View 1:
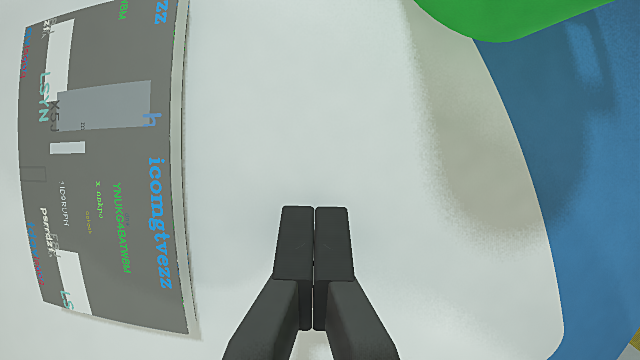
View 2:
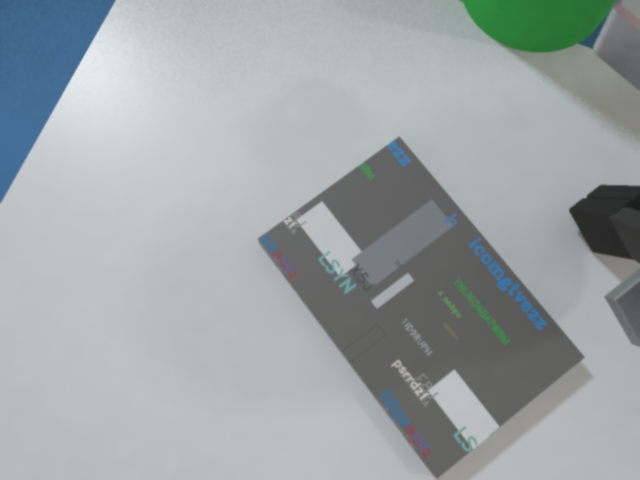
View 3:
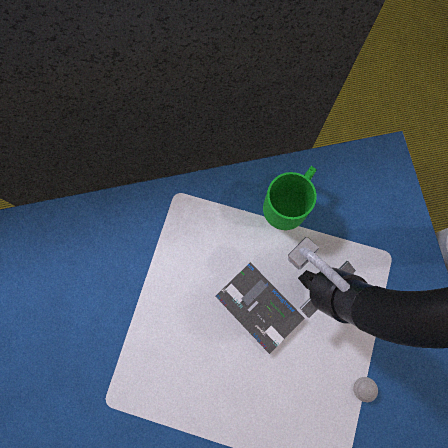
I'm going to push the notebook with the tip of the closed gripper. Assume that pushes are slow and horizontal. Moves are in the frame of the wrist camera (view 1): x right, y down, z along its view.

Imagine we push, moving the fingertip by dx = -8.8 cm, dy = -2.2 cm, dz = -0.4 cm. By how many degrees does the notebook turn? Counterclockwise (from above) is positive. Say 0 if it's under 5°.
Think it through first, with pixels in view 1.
The push goes from [314, 235] to [97, 173].
In view 1, it goes mostly left.
The center of mass is at [88, 168].
The push's line passes through the center of mass.
Pushing left, through the center of mass, slides it with almost no turn.
Answer: 0

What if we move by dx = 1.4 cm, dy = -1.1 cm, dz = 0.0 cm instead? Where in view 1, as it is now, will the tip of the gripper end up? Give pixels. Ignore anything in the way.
[354, 203]

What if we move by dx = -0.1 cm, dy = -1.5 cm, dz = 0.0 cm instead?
[310, 192]

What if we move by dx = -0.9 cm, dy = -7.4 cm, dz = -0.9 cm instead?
[287, 24]

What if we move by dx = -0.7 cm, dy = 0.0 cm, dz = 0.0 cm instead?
[295, 235]

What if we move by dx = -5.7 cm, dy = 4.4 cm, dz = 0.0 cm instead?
[177, 334]
